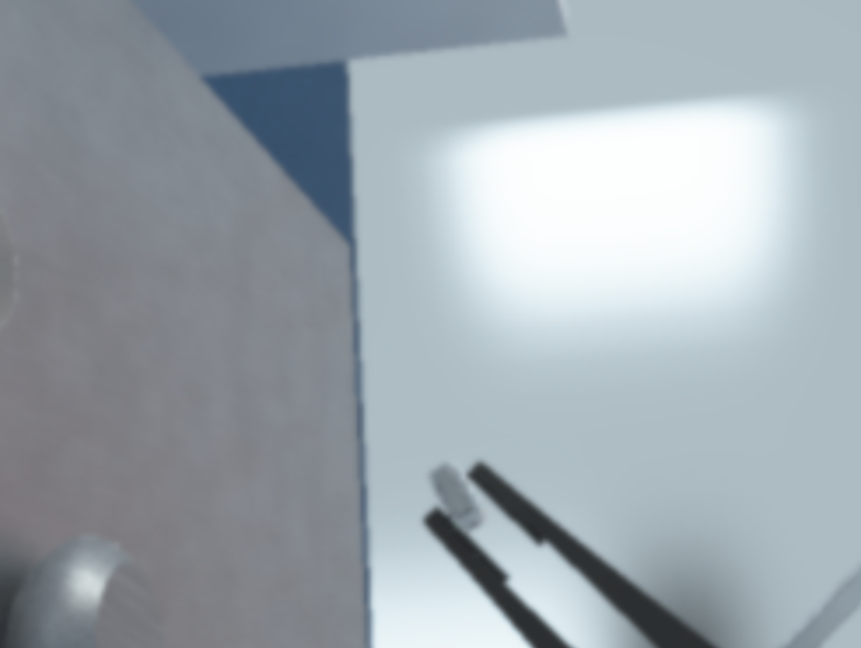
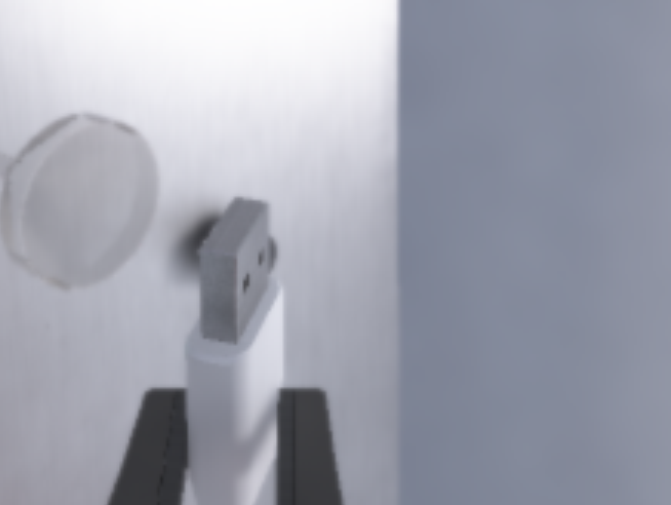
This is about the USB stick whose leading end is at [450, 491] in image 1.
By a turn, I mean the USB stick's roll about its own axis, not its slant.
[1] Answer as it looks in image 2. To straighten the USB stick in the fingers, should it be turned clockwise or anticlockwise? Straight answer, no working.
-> Anticlockwise
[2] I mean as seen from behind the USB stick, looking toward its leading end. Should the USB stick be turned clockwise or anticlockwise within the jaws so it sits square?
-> Clockwise
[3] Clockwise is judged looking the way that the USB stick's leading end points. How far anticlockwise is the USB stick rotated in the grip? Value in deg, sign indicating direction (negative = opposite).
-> +16
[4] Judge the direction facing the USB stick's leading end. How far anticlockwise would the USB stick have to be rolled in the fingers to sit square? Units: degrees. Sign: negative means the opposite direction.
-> +16
